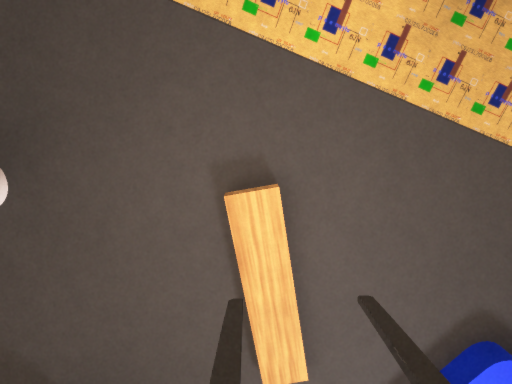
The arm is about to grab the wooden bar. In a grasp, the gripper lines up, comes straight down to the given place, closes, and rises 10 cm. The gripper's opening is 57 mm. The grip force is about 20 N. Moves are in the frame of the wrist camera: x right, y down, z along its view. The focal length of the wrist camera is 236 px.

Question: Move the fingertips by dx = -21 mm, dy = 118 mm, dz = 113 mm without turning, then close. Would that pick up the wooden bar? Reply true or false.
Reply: false

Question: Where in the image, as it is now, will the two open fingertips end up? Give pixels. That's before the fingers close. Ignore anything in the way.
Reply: [228, 369] and [286, 367]

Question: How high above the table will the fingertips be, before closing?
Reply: 4 mm

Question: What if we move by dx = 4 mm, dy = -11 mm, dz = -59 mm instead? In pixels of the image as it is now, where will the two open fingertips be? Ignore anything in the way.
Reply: [245, 368] and [472, 361]
